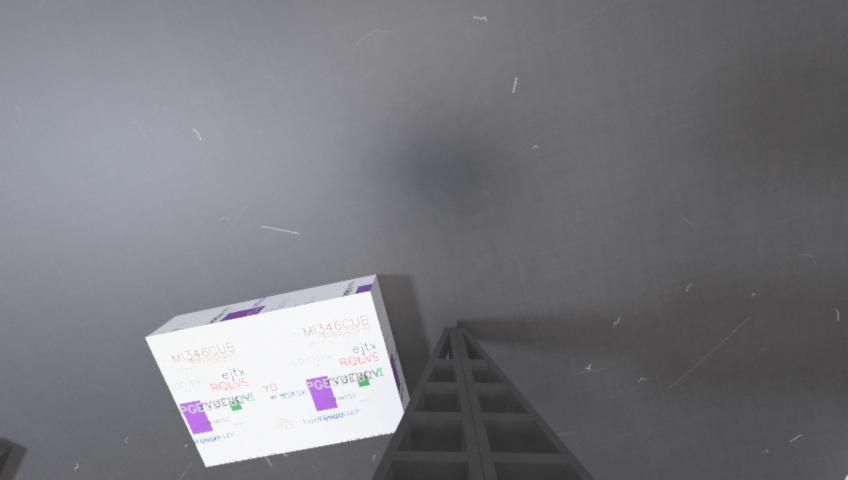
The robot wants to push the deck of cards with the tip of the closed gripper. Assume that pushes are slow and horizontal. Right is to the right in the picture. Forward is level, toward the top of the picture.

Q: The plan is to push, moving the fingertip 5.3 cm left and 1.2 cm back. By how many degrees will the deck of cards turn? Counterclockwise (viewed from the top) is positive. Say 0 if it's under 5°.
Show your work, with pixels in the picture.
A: The push goes from (454, 336) to (339, 360).
In the picture, it goes mostly left.
The center of mass is at (290, 371).
The push's line passes through the center of mass.
Pushing left, through the center of mass, slides it with almost no turn.
Answer: 0
